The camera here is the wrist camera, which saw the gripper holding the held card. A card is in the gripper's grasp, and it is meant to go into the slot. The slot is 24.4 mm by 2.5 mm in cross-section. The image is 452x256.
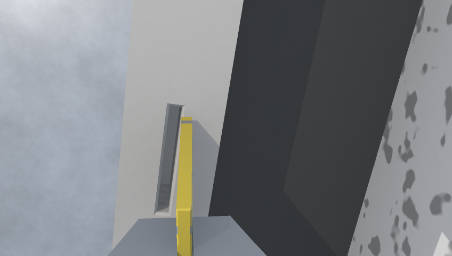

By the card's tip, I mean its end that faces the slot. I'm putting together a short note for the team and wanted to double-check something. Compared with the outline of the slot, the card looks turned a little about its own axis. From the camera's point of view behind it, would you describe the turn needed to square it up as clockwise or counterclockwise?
Clockwise
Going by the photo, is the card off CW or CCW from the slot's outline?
It's off 8° CCW.
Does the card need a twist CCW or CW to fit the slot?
It needs an 8° twist CW.
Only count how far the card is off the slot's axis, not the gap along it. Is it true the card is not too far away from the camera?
No
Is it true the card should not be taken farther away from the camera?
Yes
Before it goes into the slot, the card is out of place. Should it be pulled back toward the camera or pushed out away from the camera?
Pulled back
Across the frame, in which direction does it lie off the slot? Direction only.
right
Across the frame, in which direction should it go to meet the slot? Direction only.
left
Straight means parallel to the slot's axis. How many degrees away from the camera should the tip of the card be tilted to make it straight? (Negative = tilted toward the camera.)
2°
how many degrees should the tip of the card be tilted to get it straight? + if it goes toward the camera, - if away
-2°
